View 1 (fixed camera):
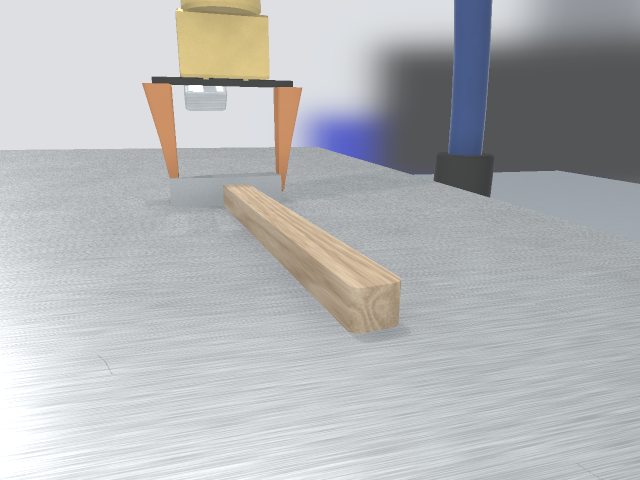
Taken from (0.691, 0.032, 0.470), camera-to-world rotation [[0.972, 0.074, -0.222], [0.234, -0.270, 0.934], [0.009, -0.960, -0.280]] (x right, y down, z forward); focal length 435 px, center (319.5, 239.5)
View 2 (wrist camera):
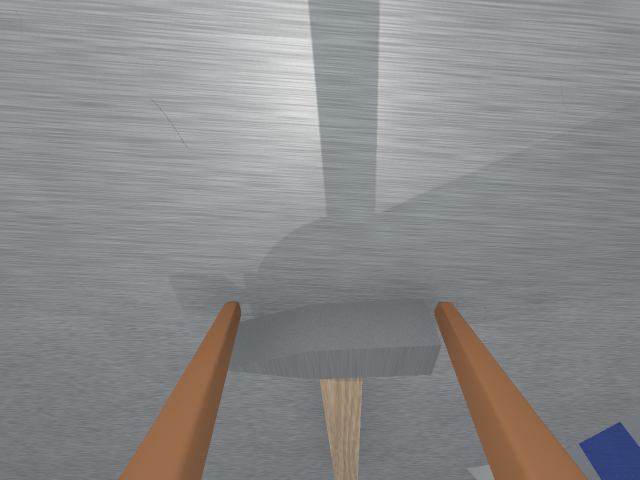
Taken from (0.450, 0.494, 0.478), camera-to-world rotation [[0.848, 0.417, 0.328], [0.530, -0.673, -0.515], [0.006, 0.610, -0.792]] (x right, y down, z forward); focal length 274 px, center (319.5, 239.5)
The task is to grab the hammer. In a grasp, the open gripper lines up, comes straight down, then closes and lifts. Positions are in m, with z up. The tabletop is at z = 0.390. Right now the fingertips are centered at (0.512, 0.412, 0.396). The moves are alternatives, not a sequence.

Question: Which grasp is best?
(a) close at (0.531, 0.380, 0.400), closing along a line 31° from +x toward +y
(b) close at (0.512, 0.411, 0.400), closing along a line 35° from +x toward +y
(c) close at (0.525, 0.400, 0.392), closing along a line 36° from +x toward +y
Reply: (a)

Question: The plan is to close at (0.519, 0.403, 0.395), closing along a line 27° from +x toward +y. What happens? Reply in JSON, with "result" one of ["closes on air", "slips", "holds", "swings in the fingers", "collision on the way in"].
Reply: {"result": "slips"}

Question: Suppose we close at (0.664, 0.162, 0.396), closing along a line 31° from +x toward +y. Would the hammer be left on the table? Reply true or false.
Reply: true

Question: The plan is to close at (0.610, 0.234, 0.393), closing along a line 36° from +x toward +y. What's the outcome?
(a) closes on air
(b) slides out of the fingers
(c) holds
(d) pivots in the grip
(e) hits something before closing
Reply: d

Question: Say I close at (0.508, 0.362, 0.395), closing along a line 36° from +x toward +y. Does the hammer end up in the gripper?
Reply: Yes

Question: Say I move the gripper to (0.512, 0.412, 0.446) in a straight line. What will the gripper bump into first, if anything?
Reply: Nothing
